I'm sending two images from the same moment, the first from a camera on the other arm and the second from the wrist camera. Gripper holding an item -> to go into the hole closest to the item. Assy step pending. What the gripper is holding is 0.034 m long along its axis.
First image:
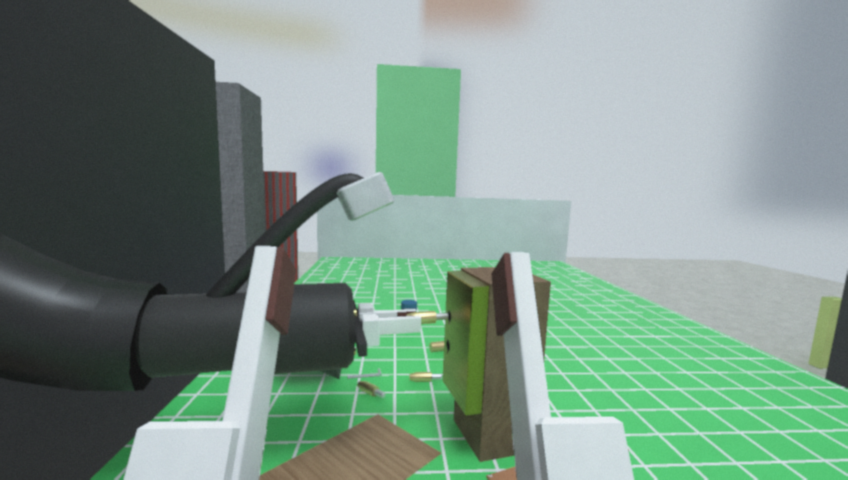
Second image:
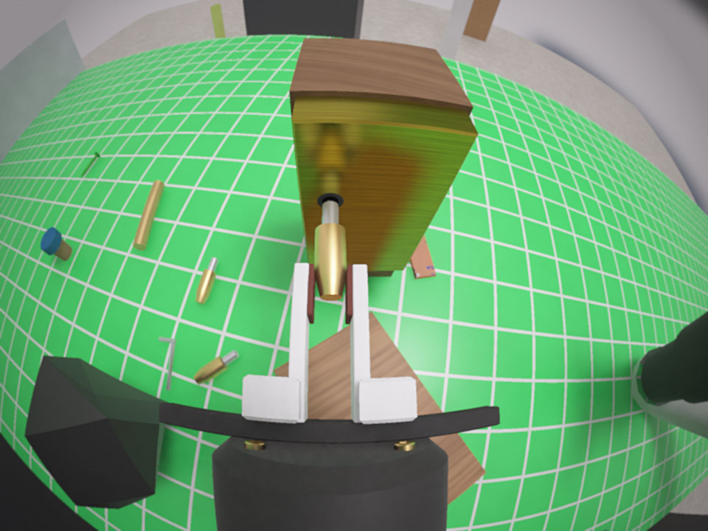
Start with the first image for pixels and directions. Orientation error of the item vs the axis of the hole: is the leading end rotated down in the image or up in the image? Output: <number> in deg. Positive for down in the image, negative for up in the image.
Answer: 0
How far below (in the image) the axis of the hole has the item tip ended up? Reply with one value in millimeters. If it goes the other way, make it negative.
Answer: 0
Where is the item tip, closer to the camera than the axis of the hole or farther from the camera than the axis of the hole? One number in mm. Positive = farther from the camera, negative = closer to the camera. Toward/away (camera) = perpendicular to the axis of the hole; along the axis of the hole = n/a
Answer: 0
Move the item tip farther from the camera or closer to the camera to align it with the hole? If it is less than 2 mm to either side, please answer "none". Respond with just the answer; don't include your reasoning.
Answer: none
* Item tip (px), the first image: (447, 316)
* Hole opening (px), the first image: (449, 316)
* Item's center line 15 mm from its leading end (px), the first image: (429, 317)
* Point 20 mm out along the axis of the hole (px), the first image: (425, 317)
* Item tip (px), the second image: (330, 204)
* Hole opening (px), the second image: (330, 201)
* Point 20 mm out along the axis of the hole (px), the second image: (330, 252)
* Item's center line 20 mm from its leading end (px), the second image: (330, 255)
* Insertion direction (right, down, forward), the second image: [-0.04, -0.91, 0.42]
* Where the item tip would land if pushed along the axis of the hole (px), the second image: (330, 201)
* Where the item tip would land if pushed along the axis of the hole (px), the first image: (449, 316)
